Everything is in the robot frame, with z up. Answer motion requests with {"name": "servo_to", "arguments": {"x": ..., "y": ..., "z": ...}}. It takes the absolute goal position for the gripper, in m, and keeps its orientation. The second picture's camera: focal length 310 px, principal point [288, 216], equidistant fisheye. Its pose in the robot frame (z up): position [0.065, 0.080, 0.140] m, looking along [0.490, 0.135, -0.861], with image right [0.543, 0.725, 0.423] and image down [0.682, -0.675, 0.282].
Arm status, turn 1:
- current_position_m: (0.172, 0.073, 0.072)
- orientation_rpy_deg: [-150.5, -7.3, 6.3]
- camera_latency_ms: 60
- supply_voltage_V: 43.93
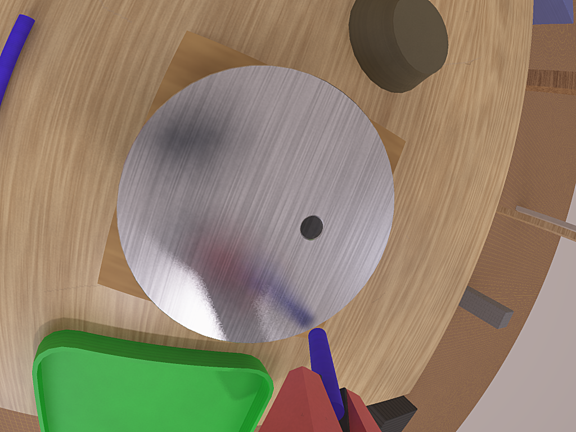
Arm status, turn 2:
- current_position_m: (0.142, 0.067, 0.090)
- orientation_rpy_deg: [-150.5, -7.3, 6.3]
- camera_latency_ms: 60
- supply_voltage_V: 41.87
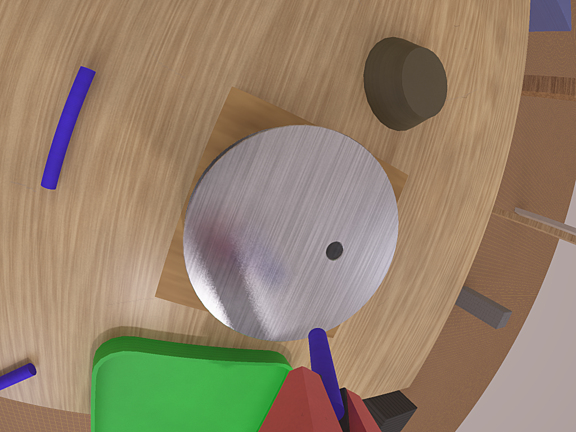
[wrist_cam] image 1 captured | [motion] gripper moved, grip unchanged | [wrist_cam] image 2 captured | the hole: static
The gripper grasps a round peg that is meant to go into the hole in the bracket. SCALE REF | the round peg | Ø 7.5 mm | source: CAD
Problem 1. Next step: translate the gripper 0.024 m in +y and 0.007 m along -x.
{"name": "servo_to", "arguments": {"x": 0.135, "y": 0.091, "z": 0.090}}
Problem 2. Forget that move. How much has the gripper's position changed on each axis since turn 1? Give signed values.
(-0.030, -0.006, 0.018)
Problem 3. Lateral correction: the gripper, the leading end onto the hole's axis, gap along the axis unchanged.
{"name": "servo_to", "arguments": {"x": 0.134, "y": 0.098, "z": 0.091}}
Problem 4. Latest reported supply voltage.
41.87 V
